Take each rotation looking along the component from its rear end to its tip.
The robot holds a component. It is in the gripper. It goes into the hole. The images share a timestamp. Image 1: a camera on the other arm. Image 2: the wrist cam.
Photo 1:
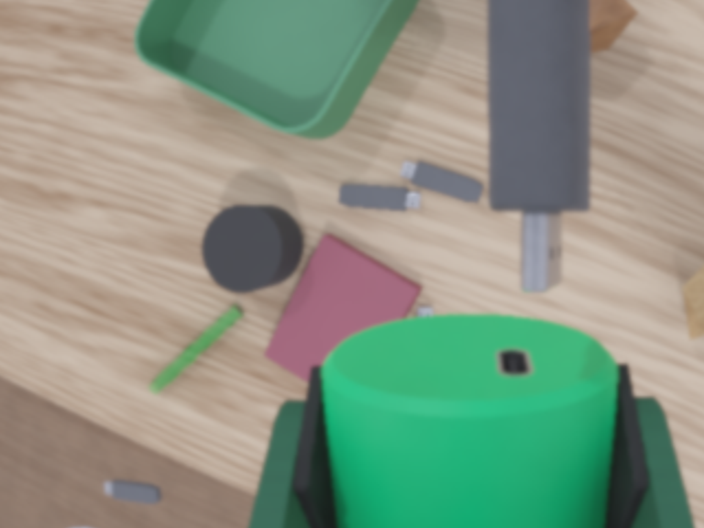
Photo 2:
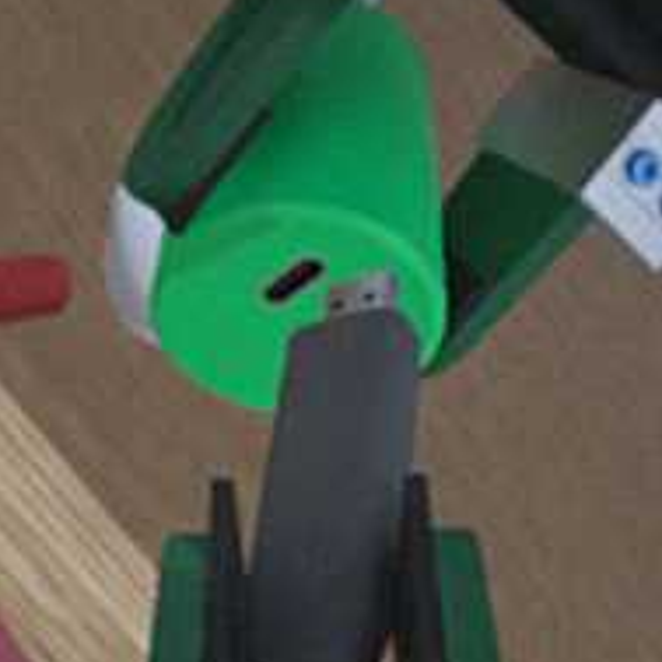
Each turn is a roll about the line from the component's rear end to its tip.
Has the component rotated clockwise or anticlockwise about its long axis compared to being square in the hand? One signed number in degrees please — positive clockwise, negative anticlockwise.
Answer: -28

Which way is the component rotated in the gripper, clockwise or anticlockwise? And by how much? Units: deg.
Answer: 28° anticlockwise
